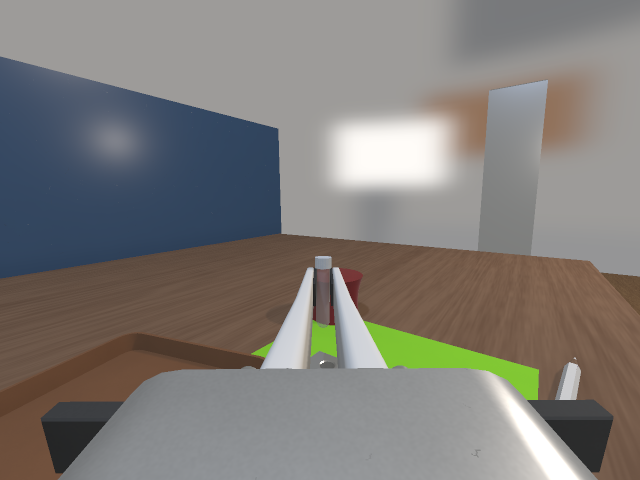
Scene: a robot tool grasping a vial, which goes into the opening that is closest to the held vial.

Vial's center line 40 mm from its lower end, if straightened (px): (322, 263)
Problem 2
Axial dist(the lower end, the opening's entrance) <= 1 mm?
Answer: No
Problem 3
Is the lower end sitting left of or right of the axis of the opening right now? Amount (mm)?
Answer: Left, 2 mm
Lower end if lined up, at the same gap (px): (327, 325)
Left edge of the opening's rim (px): (320, 364)
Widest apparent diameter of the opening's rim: 14 px
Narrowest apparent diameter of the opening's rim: 8 px
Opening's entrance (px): (327, 364)
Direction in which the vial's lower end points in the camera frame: [0.00, 0.99, 0.11]
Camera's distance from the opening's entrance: 20.3 cm
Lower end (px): (323, 327)
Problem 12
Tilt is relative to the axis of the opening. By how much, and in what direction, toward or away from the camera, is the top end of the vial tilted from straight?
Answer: 3° away from the camera
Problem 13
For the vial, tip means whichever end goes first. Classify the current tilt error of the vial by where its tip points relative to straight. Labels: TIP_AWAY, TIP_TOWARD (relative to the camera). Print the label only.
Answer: TIP_TOWARD
